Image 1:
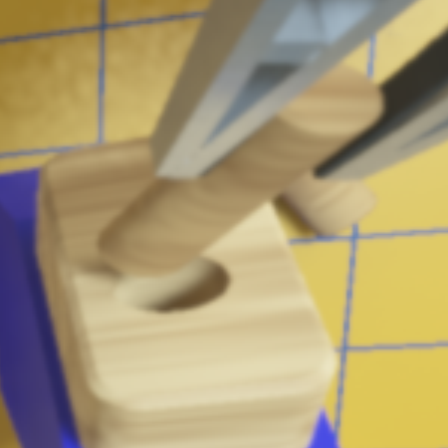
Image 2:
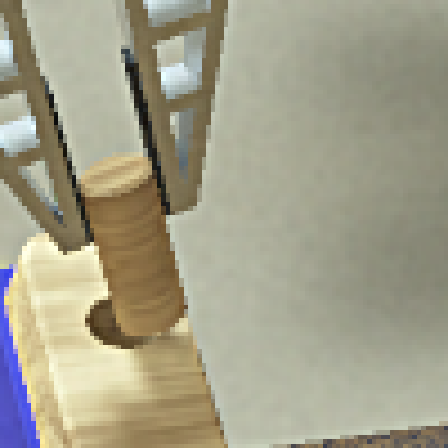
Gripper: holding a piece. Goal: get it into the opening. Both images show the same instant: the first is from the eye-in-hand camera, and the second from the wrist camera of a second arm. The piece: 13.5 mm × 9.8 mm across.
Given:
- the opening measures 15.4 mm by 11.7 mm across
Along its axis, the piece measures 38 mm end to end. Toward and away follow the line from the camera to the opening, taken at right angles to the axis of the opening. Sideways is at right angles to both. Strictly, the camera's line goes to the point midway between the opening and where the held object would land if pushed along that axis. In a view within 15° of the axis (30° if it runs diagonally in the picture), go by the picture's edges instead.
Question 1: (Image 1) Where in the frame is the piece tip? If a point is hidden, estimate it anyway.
[140, 250]

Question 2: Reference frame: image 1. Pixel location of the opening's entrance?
[170, 282]

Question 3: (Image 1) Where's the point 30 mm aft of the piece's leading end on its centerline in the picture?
[279, 132]

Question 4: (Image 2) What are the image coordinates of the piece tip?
[153, 318]

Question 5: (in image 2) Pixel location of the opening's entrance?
[124, 321]

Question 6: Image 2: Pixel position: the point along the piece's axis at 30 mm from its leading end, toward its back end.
[122, 205]

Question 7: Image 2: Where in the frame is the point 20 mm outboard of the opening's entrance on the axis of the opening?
[152, 267]

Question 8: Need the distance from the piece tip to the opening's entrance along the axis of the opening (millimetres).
5.0 mm

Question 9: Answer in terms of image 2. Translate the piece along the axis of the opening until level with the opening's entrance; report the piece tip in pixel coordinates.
[146, 331]

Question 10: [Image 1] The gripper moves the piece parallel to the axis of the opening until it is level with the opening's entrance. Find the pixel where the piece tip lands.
[137, 274]

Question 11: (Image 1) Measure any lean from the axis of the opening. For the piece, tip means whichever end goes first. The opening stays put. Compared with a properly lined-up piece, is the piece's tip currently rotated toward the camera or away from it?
The tip is rotated 12° away from the camera.

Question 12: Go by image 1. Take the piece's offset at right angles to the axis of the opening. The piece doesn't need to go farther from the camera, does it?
No, it doesn't.

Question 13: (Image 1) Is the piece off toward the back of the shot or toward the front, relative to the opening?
Toward the back

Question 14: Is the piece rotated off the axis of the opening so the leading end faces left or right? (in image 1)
Left

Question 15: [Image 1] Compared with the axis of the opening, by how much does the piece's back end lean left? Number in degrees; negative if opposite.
-26

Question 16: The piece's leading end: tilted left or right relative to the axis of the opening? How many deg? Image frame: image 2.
Right, 28°

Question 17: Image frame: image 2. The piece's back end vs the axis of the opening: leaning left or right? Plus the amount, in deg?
Left, 28°
